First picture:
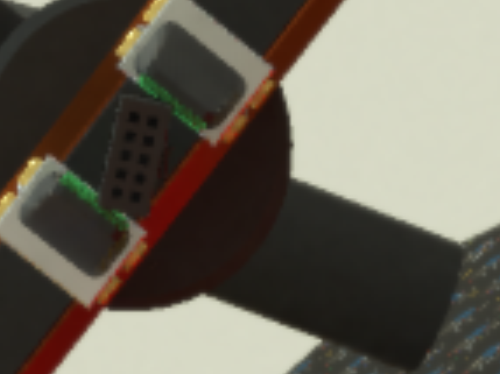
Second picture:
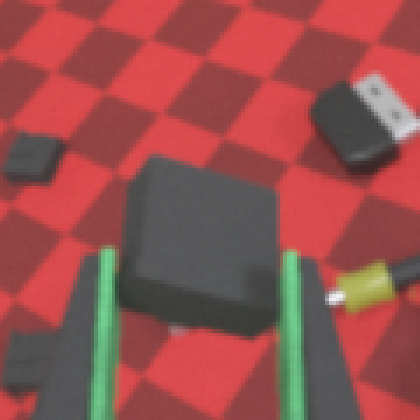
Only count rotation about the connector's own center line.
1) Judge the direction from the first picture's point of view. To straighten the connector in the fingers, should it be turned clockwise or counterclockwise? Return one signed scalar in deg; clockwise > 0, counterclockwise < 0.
+25.2
